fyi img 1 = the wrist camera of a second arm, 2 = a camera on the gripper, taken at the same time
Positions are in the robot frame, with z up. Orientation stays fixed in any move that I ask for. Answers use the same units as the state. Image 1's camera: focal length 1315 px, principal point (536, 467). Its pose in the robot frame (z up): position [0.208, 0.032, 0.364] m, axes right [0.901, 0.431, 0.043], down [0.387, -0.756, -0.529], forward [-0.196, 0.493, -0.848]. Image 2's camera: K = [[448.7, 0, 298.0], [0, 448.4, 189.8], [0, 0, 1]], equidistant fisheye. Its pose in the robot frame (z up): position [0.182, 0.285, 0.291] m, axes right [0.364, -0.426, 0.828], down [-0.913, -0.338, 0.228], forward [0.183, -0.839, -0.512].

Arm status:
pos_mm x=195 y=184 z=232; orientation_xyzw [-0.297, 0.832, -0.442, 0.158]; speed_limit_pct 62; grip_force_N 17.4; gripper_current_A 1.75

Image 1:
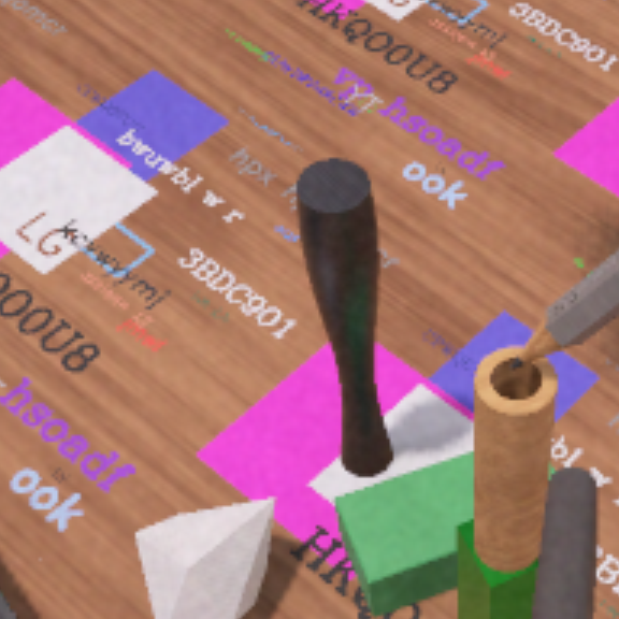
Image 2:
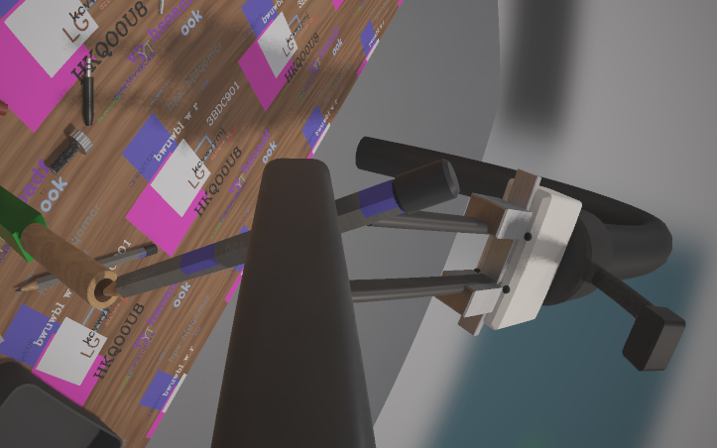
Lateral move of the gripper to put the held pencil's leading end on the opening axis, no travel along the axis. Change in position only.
x=2 y=-2 z=0
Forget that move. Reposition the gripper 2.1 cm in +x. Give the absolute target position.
x=216 y=184 z=232
